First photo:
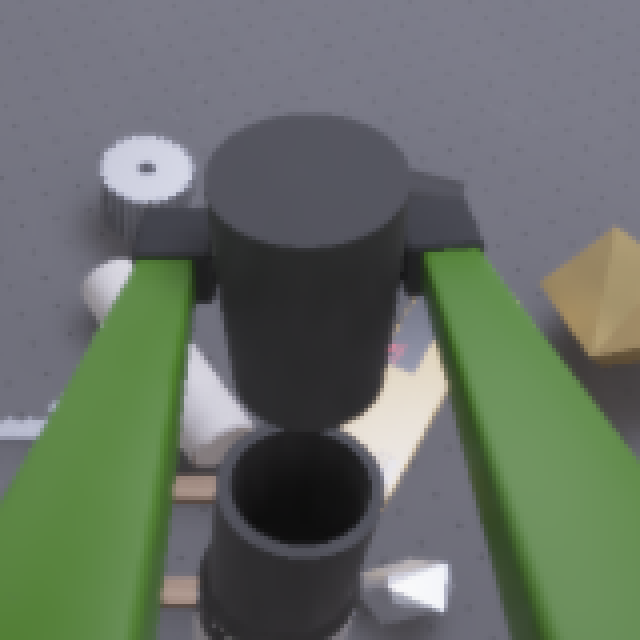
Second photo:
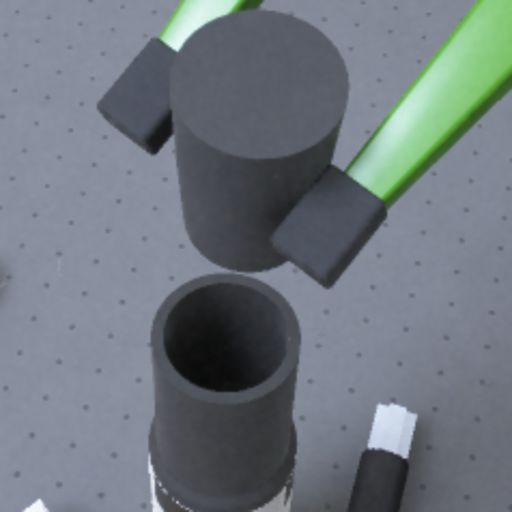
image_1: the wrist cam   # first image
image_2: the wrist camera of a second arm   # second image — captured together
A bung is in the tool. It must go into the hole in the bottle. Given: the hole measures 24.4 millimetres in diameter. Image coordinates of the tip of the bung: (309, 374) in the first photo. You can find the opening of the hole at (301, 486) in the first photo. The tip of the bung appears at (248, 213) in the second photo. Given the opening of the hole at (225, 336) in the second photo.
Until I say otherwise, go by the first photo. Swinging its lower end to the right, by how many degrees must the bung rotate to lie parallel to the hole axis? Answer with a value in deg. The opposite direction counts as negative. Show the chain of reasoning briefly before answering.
Lower end at (309, 374)
30 mm back along its center line: (307, 234)
If it were straight, that would be at (331, 251)
The difference has a component of 26.8 px to the left
At about 7.86 px/mm, that's 26.8 / 7.86 = 3.4 mm
Its top leans asin(3.4 / 30) = 7° that way, so its lower end points to the right
=> -7

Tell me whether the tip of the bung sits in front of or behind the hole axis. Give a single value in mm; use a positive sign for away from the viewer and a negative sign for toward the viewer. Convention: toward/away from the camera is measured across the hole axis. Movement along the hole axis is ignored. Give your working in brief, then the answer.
The first photo: lower end at (309, 374), hole at (301, 486)
The second photo: lower end at (248, 213), hole at (225, 336)
Let g be the gap along the axis, d the offset away from the first photo's camera, and s the offset to the right in the first photo
s ≈ -2.3 mm
In the first photo it looks 17.0 mm out along the axis: 0.46 g + 0.89 d + 0.01 s = 17.0
In the second photo it looks 20.5 mm out along the axis: 0.5 g - 0.56 d + 0.66 s = 20.5
Solving: g = 41.5 mm, d = -2.3 mm
=> -2.3

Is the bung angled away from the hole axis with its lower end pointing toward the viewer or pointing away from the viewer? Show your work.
If it were straight, the bung would be seen about 33° from end-on
It's seen about 38° from end-on
Its top leans 38 - 33 = 5° away from the viewer, so its lower end points toward the viewer
=> toward
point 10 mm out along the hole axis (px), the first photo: (306, 461)
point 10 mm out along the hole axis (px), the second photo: (226, 309)
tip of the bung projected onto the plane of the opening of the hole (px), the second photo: (242, 338)
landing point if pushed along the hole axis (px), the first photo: (285, 494)
